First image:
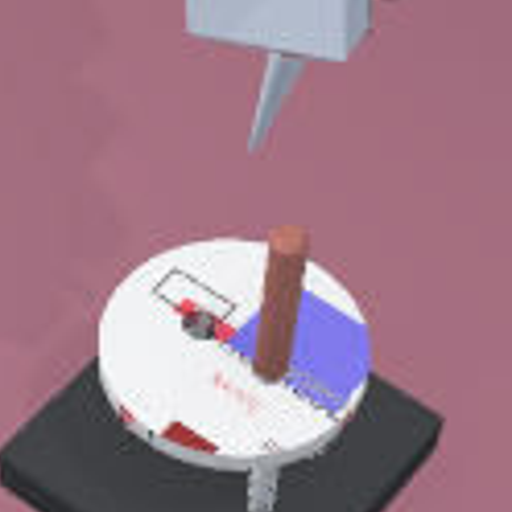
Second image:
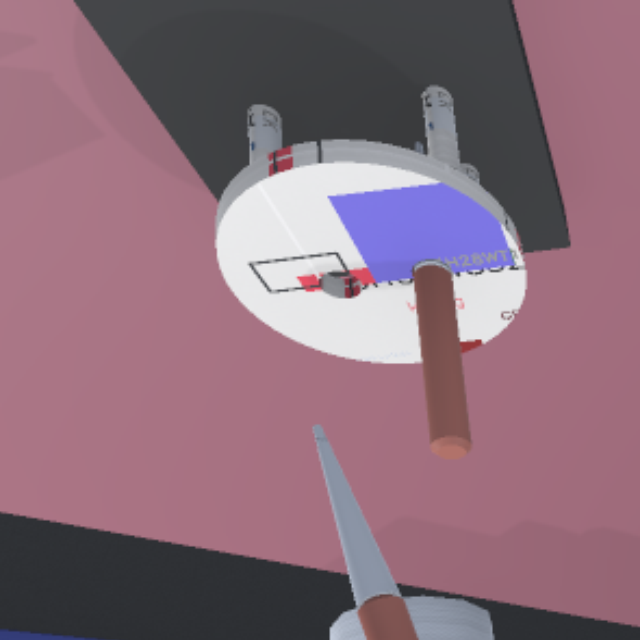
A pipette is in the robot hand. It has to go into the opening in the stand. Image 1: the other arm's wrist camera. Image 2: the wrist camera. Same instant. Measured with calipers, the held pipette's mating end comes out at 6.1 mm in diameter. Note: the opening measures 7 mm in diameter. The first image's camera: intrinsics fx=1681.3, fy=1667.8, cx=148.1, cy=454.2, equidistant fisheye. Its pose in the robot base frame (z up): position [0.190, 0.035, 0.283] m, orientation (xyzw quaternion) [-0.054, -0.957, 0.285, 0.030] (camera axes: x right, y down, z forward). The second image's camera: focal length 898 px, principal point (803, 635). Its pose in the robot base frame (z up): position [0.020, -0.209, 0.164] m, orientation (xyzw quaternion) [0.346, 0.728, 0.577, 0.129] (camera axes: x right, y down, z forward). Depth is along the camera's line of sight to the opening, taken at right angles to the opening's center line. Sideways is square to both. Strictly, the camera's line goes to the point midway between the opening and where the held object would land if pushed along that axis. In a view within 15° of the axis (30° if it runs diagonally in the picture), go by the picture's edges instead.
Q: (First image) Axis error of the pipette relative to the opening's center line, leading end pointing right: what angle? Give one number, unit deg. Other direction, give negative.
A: -8
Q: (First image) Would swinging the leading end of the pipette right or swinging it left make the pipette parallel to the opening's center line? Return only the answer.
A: Right
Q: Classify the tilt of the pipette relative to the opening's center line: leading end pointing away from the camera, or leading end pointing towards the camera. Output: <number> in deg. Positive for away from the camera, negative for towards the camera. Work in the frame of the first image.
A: +10
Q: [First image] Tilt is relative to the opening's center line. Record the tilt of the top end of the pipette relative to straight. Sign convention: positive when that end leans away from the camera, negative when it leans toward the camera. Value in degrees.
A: -10°
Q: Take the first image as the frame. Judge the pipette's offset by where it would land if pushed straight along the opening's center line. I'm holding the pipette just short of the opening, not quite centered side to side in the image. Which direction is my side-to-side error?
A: Rightward.
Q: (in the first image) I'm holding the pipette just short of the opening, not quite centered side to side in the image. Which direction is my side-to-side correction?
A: Leftward.
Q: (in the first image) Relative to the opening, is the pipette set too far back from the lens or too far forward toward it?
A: Too far back from the lens, 10 mm.
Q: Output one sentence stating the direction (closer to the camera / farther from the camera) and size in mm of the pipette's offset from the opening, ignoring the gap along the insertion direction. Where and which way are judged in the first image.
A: The pipette is 10 mm farther from the camera.
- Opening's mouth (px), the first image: (200, 324)
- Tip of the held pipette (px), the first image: (252, 149)
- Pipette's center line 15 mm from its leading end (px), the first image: (270, 100)
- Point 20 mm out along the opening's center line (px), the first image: (206, 254)
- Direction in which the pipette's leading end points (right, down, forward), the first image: [-0.15, 0.38, 0.91]
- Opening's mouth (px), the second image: (340, 285)
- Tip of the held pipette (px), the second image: (316, 427)
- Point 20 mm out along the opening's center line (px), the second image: (347, 380)
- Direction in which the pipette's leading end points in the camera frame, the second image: [-0.41, -0.89, 0.20]
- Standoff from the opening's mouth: 0.036 m
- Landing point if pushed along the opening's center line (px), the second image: (306, 235)
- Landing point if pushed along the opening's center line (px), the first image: (237, 284)
